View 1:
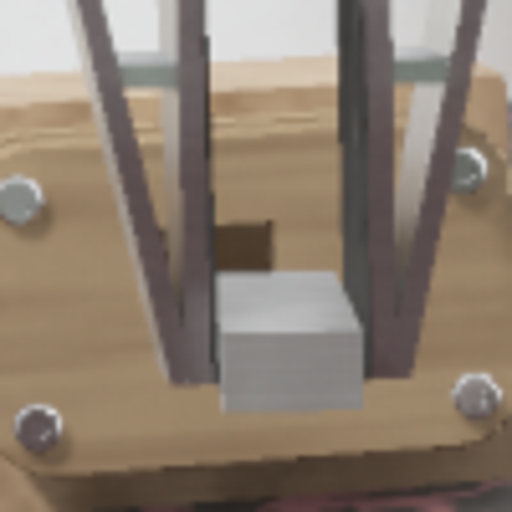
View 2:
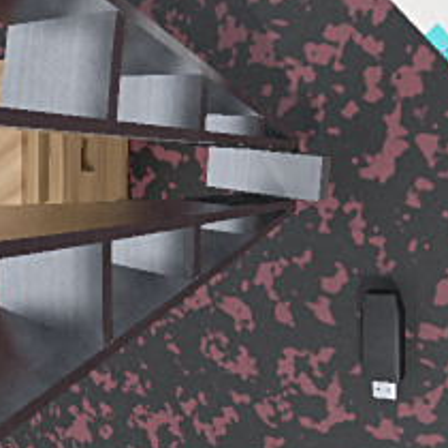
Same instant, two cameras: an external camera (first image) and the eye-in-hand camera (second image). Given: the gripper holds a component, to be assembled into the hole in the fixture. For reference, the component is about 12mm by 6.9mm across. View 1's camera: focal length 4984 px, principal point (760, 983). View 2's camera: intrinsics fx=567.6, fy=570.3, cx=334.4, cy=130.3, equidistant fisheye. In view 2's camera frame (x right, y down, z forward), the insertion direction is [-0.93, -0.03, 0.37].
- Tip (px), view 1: (270, 309)
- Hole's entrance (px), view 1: (217, 259)
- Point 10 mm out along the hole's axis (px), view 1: (225, 269)
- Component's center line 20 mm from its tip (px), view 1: (282, 343)
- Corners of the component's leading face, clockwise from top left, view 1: (204, 274), (334, 271), (336, 344), (206, 347)
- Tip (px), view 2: (214, 165)
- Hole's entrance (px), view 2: (88, 155)
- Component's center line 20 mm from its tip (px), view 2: (272, 172)
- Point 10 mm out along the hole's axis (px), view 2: (107, 156)
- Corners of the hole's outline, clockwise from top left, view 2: (81, 137), (95, 138), (95, 171), (81, 172)
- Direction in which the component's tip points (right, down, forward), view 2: [-0.94, -0.08, 0.34]
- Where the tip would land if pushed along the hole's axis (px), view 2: (86, 155)
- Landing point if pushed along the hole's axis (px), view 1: (216, 249)

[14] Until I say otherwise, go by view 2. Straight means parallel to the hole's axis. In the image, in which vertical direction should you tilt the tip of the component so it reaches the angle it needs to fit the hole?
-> Down

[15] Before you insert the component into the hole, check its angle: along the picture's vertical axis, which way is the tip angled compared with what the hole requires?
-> Up

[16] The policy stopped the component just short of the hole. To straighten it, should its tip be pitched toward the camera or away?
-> Its tip should be pitched away from the camera.

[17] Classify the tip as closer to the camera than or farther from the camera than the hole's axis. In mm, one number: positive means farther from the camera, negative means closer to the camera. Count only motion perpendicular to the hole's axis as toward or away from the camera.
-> -1

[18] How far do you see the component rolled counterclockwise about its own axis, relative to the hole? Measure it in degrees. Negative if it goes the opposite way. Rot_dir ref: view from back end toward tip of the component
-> -2

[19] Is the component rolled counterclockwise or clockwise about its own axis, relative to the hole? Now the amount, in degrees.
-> 2° clockwise
